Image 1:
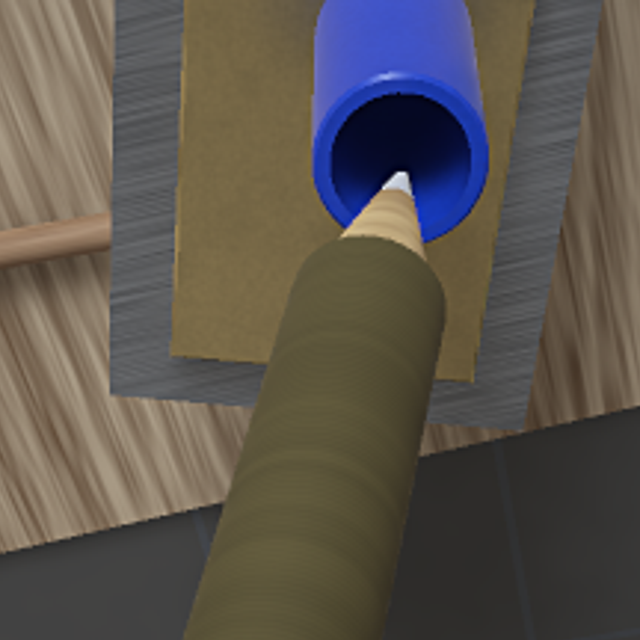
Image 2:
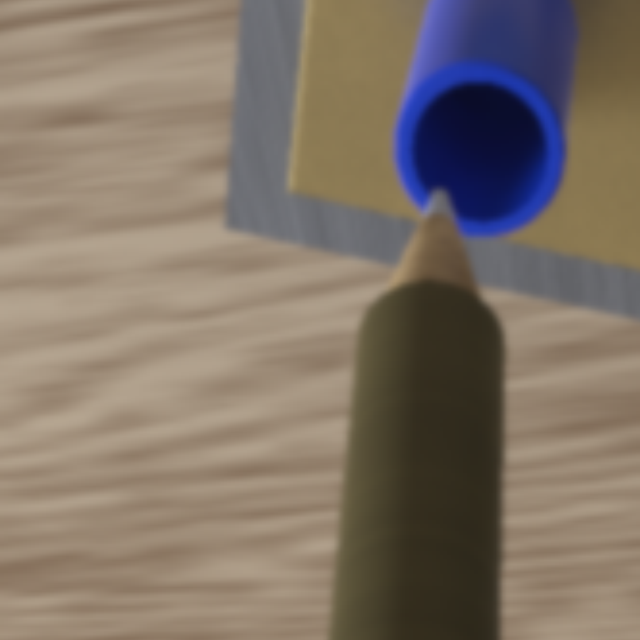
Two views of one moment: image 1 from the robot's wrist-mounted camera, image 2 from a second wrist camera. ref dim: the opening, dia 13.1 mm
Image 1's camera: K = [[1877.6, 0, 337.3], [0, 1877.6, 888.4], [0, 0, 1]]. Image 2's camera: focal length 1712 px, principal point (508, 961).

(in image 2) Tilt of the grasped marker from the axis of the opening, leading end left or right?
Left
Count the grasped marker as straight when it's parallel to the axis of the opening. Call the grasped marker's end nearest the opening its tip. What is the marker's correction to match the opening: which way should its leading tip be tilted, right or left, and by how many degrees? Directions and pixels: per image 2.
Right, 4.7 degrees
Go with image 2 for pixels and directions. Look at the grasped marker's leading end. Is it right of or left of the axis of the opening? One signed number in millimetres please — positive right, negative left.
-3
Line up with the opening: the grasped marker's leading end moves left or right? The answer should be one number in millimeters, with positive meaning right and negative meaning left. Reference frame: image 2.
3
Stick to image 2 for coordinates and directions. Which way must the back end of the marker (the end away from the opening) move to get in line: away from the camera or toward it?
Toward it
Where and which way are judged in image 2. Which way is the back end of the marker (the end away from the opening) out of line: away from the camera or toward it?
Away from the camera
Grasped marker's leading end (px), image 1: (401, 178)
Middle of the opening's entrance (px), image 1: (400, 164)
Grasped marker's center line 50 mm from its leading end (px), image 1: (313, 523)
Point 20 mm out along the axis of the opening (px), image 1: (406, 262)
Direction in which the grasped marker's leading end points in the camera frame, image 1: [0.14, -0.73, 0.66]
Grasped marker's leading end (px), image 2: (440, 196)
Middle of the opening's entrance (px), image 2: (479, 153)
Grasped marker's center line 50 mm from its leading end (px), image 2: (417, 586)
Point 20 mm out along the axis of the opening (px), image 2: (462, 249)
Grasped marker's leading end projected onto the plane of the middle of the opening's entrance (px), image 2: (449, 152)
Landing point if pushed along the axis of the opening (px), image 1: (398, 132)
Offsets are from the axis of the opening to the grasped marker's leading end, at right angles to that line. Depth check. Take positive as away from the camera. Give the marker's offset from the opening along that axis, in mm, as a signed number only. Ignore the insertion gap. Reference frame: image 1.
-3
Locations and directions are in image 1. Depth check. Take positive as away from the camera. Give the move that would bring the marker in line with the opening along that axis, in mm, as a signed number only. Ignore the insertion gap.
+3
